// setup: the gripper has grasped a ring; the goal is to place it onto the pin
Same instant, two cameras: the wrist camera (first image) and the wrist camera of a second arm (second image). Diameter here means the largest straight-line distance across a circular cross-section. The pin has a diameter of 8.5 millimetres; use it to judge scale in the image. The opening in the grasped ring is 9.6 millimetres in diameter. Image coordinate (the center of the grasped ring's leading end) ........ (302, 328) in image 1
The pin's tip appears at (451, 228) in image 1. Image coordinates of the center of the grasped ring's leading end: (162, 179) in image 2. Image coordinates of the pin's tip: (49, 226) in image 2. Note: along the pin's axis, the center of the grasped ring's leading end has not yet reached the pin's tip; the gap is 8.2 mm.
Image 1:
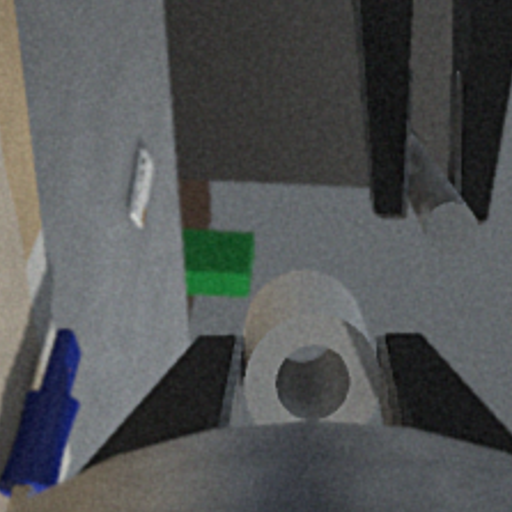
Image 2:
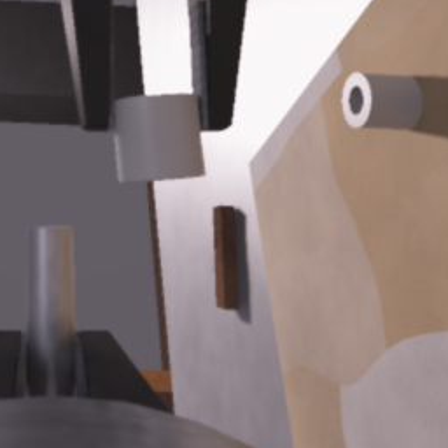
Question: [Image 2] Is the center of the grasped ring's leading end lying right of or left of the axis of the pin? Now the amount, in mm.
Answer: right, 22 mm

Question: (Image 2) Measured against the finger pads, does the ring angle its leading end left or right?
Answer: right

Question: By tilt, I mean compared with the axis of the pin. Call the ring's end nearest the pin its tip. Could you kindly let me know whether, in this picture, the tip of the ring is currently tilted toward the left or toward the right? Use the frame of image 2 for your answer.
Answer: The tip is tilted toward the right.

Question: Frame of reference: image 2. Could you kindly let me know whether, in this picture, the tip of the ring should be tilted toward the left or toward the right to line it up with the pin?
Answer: The tip should be tilted toward the left.

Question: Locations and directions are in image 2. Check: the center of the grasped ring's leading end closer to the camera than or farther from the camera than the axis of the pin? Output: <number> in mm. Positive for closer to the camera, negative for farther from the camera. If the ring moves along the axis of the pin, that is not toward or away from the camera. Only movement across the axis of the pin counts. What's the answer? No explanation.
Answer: -16
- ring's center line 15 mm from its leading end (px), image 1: (311, 376)
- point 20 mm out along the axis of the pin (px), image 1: (479, 274)
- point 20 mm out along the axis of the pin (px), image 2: (48, 115)
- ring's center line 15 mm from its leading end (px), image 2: (154, 106)
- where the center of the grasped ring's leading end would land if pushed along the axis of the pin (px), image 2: (164, 220)
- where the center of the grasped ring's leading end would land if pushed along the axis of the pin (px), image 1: (302, 306)
